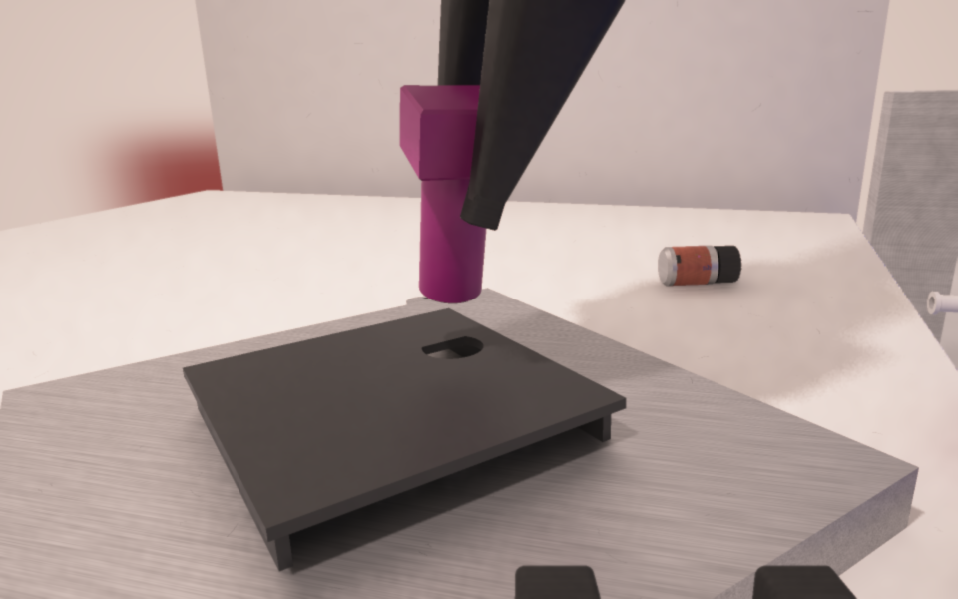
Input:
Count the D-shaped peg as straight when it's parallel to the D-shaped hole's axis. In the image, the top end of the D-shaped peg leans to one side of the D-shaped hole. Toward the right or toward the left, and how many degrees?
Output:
Toward the right, 5°

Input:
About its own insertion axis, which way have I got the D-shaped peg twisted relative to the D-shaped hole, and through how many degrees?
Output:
Clockwise, through 16 degrees.

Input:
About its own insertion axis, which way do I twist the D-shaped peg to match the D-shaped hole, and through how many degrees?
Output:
Counterclockwise, through 16 degrees.

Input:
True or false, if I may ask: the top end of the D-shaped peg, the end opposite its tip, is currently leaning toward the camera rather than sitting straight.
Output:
True

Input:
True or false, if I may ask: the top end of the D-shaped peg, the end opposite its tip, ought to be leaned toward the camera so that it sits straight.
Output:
False

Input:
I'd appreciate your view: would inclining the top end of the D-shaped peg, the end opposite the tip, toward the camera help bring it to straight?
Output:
No
